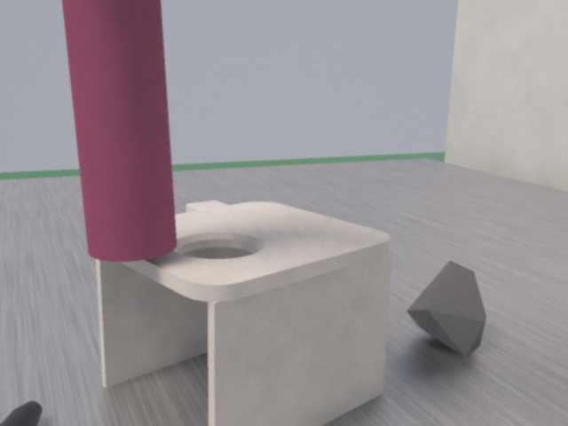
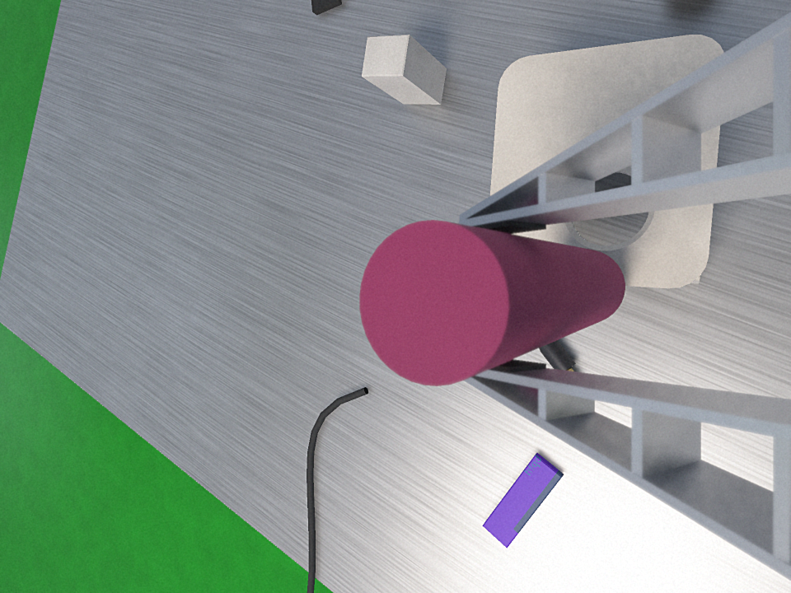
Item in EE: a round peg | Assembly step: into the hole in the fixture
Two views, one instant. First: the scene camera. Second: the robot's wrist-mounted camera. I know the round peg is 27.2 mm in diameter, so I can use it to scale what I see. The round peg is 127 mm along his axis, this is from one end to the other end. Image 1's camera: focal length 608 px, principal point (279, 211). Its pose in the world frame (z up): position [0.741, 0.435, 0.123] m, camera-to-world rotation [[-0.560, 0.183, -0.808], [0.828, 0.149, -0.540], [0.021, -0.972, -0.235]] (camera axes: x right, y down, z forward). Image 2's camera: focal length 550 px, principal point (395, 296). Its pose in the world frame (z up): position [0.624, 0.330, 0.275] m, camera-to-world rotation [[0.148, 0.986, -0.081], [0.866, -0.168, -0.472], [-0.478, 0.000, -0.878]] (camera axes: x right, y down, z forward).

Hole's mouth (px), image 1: (218, 244)
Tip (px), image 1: (133, 247)
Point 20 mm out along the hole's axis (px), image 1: (218, 187)
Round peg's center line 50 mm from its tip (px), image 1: (119, 85)
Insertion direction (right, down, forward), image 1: [-0.02, 0.97, 0.24]
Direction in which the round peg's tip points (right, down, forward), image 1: [0.02, 0.97, 0.24]
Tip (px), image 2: (585, 286)
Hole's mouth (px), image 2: (607, 207)
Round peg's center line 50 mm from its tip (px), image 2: (549, 290)
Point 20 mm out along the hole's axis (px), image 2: (599, 198)
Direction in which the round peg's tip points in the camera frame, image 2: [0.50, -0.04, 0.87]
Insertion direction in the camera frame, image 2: [0.48, 0.00, 0.88]
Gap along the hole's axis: 3 mm
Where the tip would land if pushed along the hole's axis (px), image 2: (586, 286)
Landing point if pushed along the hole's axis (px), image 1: (133, 257)

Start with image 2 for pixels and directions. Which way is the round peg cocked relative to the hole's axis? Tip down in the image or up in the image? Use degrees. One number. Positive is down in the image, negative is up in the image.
-2

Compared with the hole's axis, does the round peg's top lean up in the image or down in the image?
Down

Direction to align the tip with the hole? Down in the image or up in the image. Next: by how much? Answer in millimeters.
Up, 29 mm

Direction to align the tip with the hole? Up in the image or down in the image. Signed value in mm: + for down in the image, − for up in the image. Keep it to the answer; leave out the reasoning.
-29
